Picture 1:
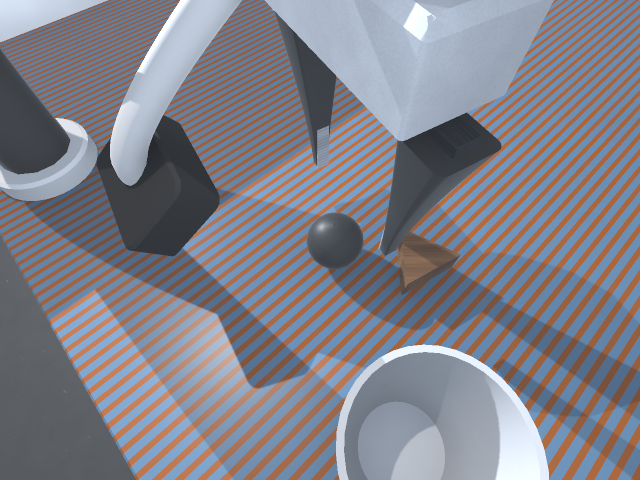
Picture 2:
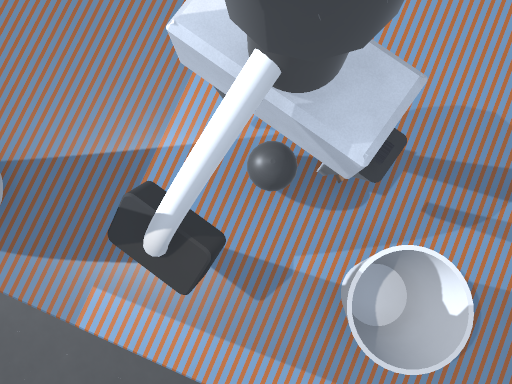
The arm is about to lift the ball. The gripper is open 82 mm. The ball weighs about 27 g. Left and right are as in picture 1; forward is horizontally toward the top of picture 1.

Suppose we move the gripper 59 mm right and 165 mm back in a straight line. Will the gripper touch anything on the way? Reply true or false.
true
